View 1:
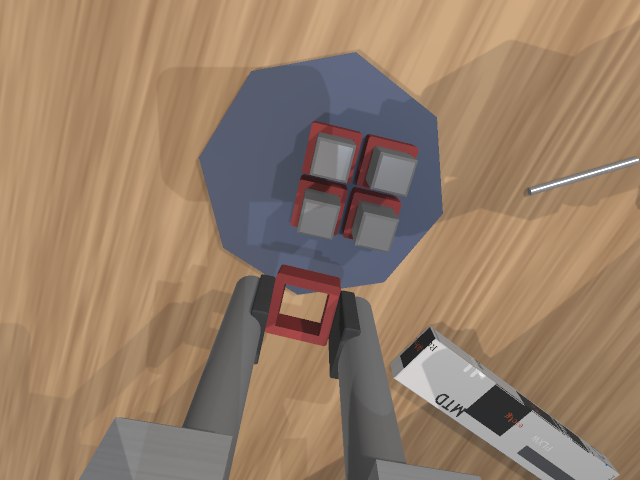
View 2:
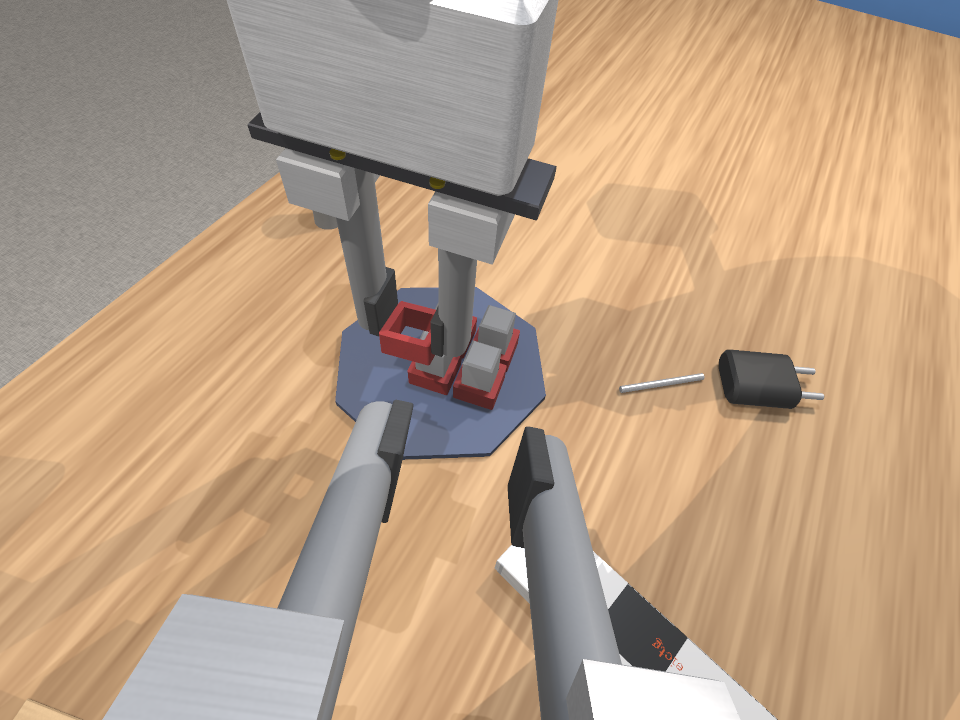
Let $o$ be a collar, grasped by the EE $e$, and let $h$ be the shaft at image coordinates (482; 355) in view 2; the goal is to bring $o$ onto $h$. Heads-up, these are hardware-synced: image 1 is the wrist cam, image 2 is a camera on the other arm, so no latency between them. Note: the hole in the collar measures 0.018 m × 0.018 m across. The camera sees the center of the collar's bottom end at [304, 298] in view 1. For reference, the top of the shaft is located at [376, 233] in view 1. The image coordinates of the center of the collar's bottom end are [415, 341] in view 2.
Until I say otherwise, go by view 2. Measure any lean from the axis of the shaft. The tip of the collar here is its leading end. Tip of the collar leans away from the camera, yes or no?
No

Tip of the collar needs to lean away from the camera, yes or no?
Yes

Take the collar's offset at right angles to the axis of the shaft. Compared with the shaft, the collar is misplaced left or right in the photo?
Left

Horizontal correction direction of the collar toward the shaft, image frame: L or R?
R

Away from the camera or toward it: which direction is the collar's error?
Toward the camera.

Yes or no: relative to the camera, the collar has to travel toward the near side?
No
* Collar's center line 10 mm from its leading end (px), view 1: [302, 307]
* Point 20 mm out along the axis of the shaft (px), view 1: [382, 249]
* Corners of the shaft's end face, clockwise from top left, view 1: [366, 215], [396, 222], [387, 251], [357, 244]
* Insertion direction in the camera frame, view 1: [0.01, -0.35, 0.94]
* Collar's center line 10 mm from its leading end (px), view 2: [414, 327]
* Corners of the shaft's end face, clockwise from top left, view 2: [474, 341], [499, 348], [490, 369], [465, 361]
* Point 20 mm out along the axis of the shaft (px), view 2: [484, 333]
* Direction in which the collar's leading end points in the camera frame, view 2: [-0.04, 0.69, 0.72]
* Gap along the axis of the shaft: 30.5 mm
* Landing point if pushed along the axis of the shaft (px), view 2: [417, 375]
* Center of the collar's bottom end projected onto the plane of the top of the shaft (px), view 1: [307, 268]
